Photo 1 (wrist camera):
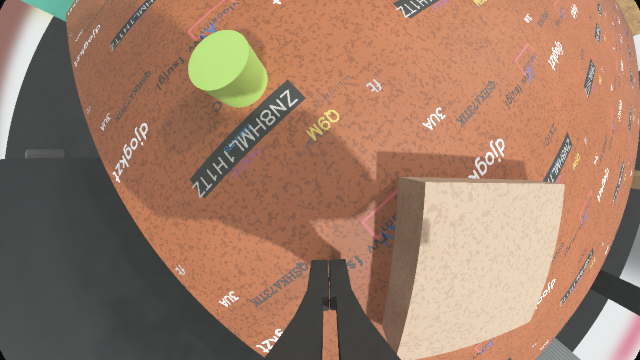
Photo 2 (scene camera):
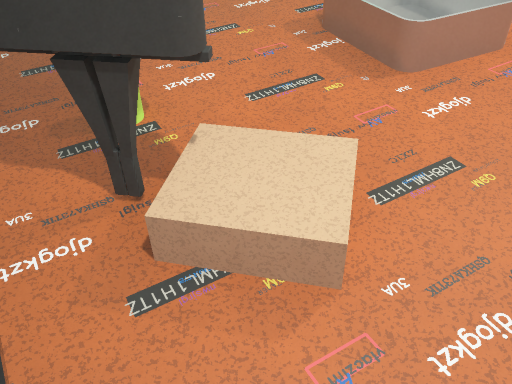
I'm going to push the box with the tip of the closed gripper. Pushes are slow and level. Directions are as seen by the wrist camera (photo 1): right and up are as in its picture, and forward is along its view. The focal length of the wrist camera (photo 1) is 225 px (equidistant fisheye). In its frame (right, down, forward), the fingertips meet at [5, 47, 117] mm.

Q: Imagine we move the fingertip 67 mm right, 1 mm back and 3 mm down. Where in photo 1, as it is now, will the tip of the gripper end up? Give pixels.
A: [439, 263]

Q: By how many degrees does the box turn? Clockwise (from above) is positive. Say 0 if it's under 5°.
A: 0
